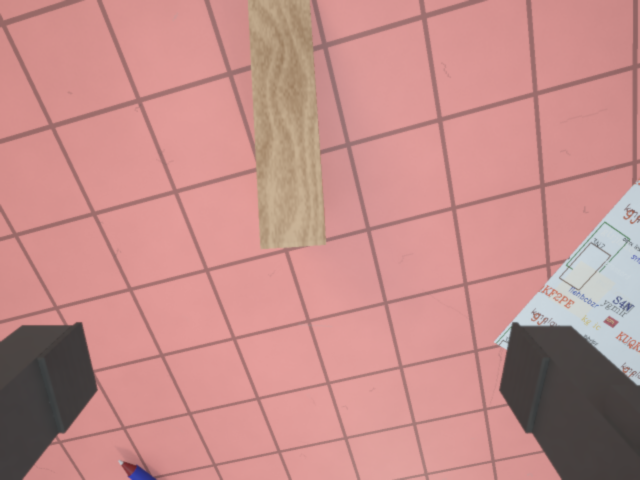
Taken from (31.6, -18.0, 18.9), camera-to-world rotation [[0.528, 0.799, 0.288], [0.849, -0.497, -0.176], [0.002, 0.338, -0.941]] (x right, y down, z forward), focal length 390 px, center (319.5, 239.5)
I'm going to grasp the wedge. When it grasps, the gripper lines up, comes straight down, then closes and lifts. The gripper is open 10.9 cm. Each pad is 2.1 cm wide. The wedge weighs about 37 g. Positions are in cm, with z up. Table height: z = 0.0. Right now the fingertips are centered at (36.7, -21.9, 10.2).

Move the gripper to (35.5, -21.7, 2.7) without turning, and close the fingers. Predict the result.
It's held firmly, and lifts cleanly.
